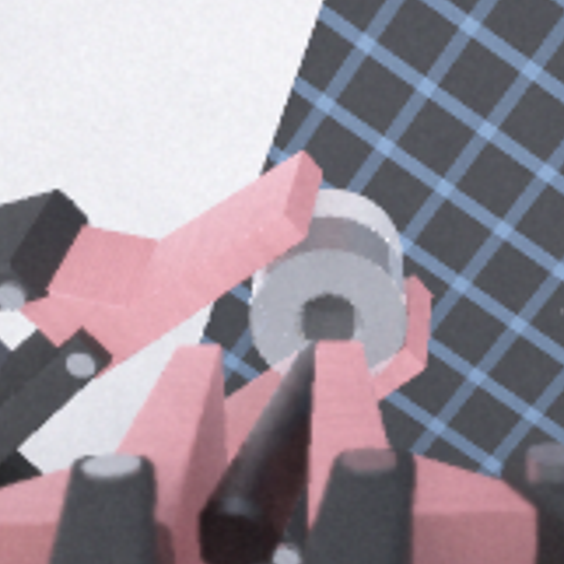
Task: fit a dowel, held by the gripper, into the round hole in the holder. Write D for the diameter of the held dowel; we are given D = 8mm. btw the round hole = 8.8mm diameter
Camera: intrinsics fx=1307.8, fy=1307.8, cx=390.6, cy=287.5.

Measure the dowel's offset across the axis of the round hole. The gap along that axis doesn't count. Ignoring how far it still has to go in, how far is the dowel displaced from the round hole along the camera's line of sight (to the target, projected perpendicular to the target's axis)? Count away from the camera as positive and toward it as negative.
-3.9 mm
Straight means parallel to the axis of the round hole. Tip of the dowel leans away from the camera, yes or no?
Yes
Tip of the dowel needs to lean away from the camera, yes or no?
No
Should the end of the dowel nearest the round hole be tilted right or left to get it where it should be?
left
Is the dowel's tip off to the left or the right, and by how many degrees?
The right, 8°
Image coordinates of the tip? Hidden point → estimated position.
(325, 365)
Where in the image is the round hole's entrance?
(328, 323)
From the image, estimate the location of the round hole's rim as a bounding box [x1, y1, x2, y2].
[299, 296, 357, 348]
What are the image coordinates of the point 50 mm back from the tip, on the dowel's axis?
(250, 508)
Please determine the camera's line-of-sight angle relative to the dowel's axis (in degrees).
18°
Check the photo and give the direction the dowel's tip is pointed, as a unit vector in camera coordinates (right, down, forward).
[0.10, -0.22, 0.97]
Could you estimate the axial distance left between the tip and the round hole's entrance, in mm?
19.5 mm
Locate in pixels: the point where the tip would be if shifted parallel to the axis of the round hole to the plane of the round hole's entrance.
(327, 299)
